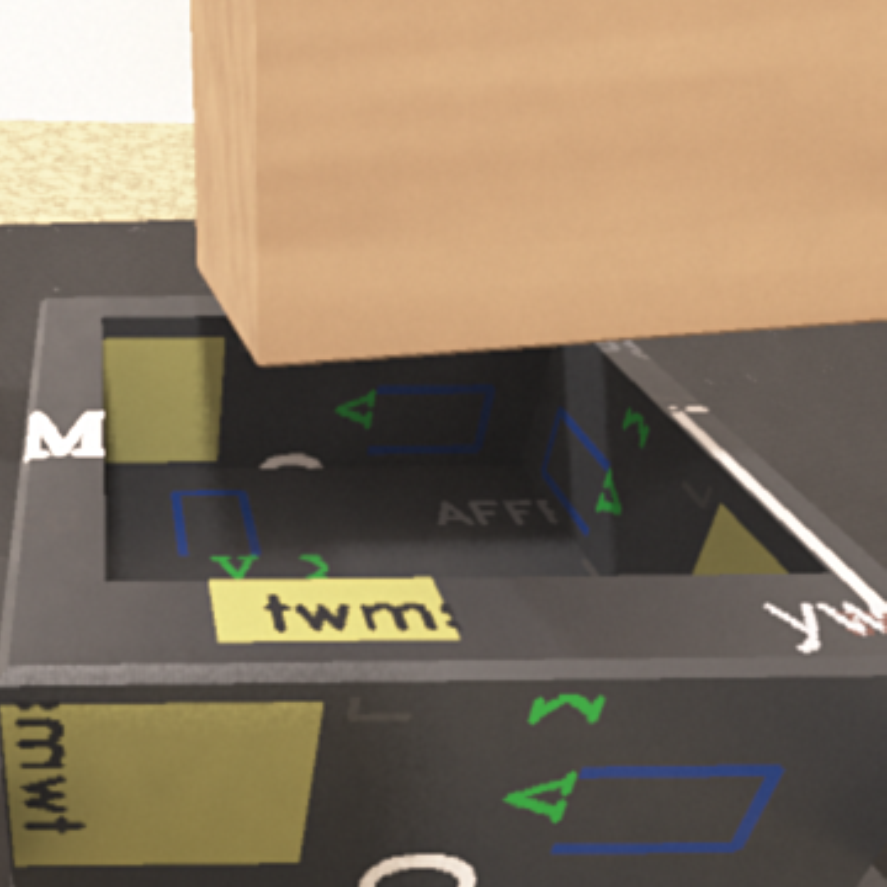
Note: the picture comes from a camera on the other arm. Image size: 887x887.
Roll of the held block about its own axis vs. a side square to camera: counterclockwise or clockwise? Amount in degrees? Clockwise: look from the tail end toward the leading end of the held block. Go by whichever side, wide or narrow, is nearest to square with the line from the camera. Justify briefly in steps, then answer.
Across its leading end, its midline runs from (220, 307) to (764, 266)
Square to the camera, that would run from (226, 291) to (806, 281)
So it's rolled about 20° counterclockwise
Final answer: 20 degrees counterclockwise
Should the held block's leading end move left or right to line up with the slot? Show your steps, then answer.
Leading end at (490, 286), slot at (384, 416)
Gap along the axis ≈ 14.1 mm
Pushed straight in, it lands at (462, 416)
Its miss has a component of 77.2 px right
Scale that way ≈ 9.68 px/mm
Offset = 77.2 / 9.68 = 8.0 mm
Final answer: left
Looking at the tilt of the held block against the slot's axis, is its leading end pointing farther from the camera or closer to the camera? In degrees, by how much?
9 degrees closer
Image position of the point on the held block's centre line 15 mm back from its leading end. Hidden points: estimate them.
(504, 121)
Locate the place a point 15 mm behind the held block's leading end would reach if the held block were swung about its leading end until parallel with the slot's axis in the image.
(525, 124)
